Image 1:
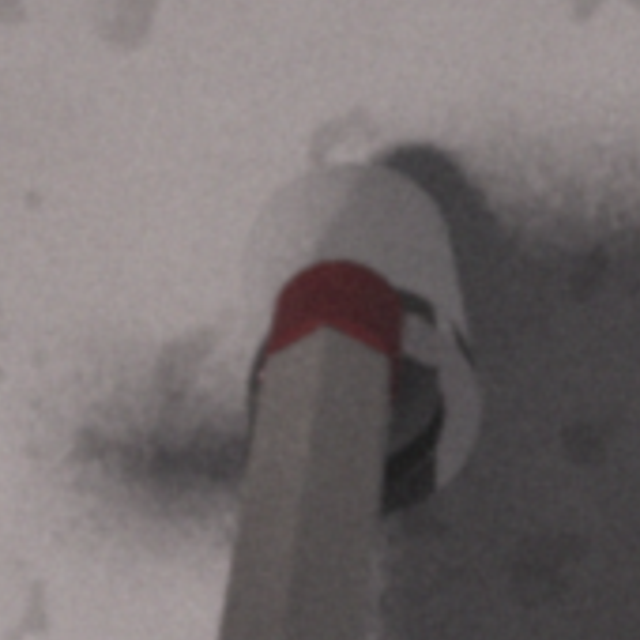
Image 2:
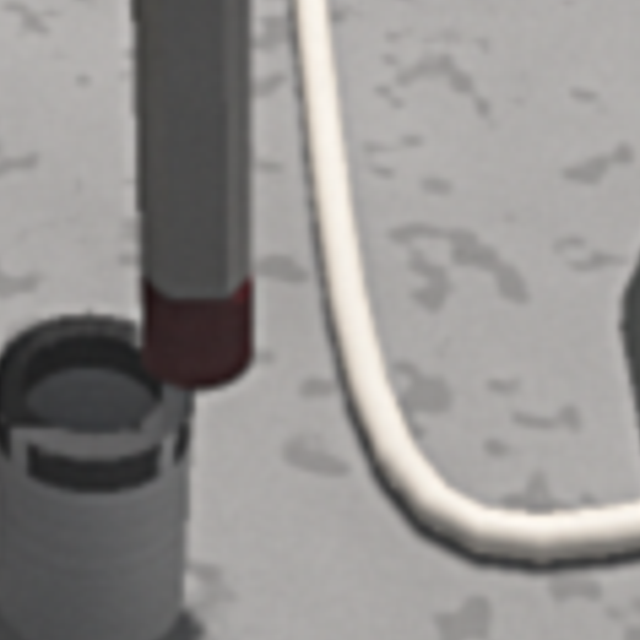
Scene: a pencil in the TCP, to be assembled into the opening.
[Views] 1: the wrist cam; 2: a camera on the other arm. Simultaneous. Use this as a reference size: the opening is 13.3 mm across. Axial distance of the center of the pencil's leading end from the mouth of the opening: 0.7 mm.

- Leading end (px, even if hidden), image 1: (339, 313)
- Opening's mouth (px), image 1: (364, 419)
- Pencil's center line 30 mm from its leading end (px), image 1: (305, 549)
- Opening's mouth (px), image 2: (91, 383)
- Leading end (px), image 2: (197, 365)
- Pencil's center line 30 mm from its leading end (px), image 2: (192, 80)
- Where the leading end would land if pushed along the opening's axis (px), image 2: (197, 370)
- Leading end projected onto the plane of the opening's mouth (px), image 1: (338, 309)
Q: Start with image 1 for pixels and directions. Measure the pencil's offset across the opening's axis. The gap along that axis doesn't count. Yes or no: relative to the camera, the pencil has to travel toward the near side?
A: No
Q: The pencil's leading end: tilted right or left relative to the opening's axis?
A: Right
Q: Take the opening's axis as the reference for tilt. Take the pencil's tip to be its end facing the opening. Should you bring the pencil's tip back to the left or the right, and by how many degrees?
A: The left, 8°
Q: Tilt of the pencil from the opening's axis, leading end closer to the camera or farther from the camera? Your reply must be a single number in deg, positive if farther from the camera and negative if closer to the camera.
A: -2
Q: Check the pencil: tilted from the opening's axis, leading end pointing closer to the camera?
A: Yes
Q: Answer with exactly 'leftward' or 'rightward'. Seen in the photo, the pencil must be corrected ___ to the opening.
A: rightward
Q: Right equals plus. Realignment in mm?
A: 1 mm
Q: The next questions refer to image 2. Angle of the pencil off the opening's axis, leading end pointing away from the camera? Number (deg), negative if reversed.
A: -7
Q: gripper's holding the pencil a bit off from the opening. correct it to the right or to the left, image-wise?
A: to the left
